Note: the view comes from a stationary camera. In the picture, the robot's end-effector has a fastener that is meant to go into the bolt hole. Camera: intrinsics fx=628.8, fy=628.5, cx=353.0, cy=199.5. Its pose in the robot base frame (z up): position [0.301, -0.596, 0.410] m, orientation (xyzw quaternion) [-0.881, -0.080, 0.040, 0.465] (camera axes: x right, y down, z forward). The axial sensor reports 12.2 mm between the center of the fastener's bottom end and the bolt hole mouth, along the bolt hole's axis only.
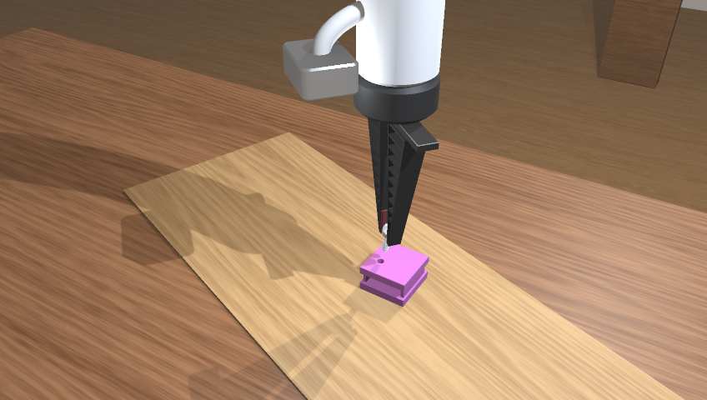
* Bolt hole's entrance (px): [380, 261]
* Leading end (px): [384, 249]
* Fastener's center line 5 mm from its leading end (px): [385, 246]
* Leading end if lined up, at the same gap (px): [381, 251]
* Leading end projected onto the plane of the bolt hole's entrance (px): [384, 259]
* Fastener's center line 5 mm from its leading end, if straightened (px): [385, 245]
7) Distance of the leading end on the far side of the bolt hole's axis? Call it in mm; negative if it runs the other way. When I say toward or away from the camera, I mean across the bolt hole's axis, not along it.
3
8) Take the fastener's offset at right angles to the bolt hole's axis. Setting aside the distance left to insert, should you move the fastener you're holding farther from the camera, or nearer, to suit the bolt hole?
Nearer
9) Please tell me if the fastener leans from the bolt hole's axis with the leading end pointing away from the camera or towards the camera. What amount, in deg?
Can't tell exactly from this view: probably between 7 degrees towards and 29 degrees away. A closer look or another angle would help.
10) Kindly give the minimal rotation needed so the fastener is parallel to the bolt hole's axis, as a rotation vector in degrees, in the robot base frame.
[-17, -10, 0]
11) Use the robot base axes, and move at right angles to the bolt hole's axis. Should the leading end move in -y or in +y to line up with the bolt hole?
-y
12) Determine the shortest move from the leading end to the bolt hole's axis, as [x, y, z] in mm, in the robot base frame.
[-3.2, -3.5, 0.0]
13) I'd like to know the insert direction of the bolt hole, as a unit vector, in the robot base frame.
[0.00, 0.00, -1.00]
